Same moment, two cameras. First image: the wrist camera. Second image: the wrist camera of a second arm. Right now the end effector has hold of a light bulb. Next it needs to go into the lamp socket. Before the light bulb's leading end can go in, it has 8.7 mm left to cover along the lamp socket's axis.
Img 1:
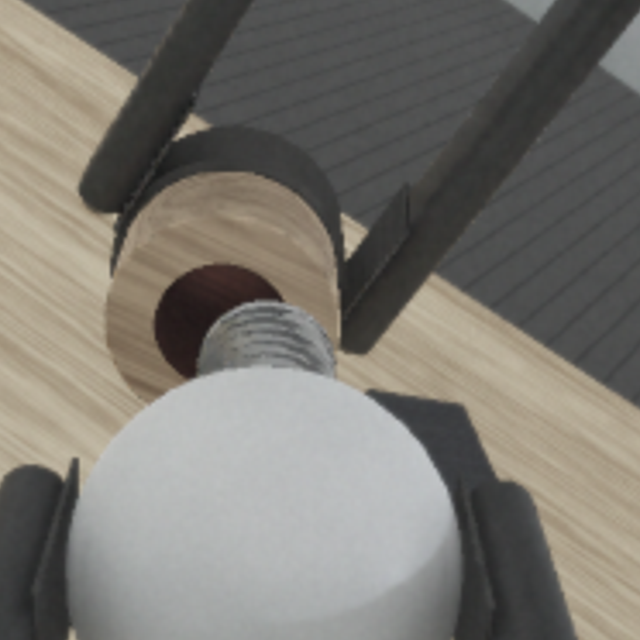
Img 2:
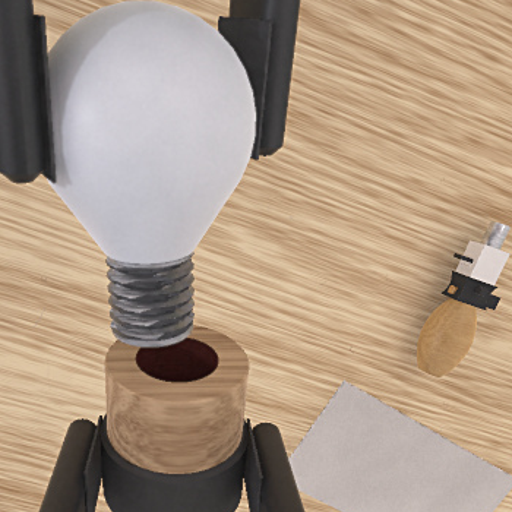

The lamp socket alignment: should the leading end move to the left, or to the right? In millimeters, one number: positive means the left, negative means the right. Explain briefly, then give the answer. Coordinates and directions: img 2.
Leading end at x=152, y=329, lamp socket at x=177, y=358
Gap along the axis ≈ 8.7 mm
Pushed straight in, it lands at x=152, y=365
Its miss has a component of 24.6 px to the left
Scale that way ≈ 4.77 px/mm
Offset = 24.6 / 4.77 = 5.2 mm
Answer: -5.2
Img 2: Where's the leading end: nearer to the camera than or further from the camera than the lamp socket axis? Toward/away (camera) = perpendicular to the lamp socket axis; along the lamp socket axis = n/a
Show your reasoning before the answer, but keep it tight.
Img 2: leading end at x=152, y=329, lamp socket at x=177, y=358
Img 1: leading end at x=267, y=357, lamp socket at x=222, y=327
Let g be the gap along the axis, d the offset away from img 2's camera, and s the offset to the right in img 2
s ≈ -5.2 mm
In img 2 it looks 5.6 mm out along the axis: 0.84 g + 0.55 d + 0.01 s = 5.6
In img 1 it looks 3.1 mm out along the axis: 0.42 g + 0.83 d - 0.37 s = 3.1
Solving: g = 8.7 mm, d = -3.0 mm
Answer: Nearer
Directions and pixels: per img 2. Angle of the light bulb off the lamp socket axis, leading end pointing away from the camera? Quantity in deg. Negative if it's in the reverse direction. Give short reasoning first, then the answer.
If it were straight, the light bulb would be seen about 60° from end-on
It's seen about 64° from end-on
Its rear end leans 64 - 60 = 4° further from the camera, so its leading end points nearer to the camera
Answer: -4
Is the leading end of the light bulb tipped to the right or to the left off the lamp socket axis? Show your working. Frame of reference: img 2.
Leading end at x=152, y=329
50 mm back along its center line: x=141, y=56
If it were straight, that would be at x=156, y=57
The difference has a component of 15.9 px to the left
At about 6.2 px/mm, that's 15.9 / 6.2 = 2.6 mm
Its rear end leans asin(2.6 / 50) = 3° that way, so its leading end points to the right
Answer: Right
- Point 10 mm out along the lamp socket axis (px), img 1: x=218, y=361
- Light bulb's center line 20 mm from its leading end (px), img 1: x=265, y=451
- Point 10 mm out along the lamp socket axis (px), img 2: x=178, y=316
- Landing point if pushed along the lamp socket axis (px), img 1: x=268, y=328
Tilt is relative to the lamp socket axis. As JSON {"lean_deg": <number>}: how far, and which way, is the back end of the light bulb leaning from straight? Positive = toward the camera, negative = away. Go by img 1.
{"lean_deg": -5}
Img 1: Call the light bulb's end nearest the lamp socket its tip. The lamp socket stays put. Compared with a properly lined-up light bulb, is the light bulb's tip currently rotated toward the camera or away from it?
The tip is rotated 5° toward the camera.
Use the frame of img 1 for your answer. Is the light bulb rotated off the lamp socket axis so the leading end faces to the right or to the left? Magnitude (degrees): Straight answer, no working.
Left, 1°
